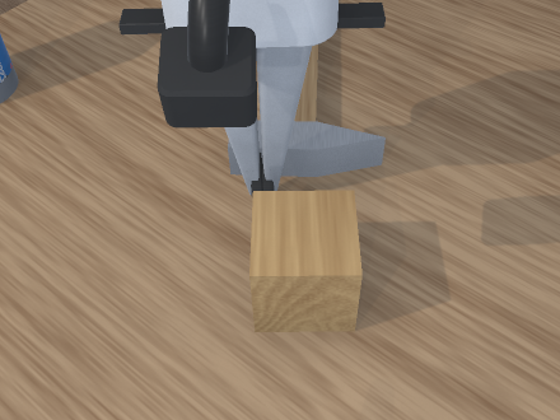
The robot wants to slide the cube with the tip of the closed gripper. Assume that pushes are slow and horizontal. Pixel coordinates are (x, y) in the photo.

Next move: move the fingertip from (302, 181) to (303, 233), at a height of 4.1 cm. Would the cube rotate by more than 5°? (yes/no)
no
